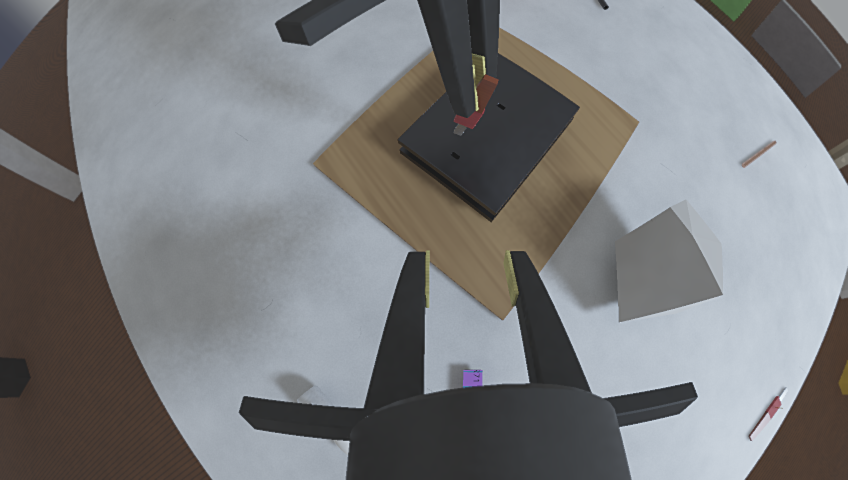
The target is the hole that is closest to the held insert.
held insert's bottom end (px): (457, 132)
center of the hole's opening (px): (455, 155)
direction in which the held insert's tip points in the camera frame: [-0.17, 0.12, 0.98]
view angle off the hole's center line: 27°
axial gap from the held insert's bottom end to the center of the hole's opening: 21.1 mm
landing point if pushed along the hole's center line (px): (455, 152)
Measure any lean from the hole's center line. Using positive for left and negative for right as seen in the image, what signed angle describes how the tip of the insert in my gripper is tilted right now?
11°
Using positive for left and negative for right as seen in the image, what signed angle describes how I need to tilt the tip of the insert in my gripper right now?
-11°
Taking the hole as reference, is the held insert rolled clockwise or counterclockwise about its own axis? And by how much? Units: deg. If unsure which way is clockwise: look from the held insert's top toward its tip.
Can't tell exactly from this view: probably between 10° counterclockwise and 44° counterclockwise. A closer look or another angle would help.
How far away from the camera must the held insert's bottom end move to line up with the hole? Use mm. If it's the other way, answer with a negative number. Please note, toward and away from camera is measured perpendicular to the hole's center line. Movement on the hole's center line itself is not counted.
-1.9
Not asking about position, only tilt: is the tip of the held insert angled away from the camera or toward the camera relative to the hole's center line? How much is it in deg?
away, 7°
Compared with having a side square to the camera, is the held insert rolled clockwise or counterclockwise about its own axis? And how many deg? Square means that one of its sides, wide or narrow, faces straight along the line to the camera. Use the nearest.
Unclear from this view: probably between 2° clockwise and 31° counterclockwise. A closer look or another angle would help.
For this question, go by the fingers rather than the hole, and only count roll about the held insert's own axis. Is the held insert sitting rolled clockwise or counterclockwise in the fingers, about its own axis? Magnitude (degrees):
Unclear from this view: somewhere between 5° clockwise and 29° counterclockwise. I'd look again from closer, or from another side.
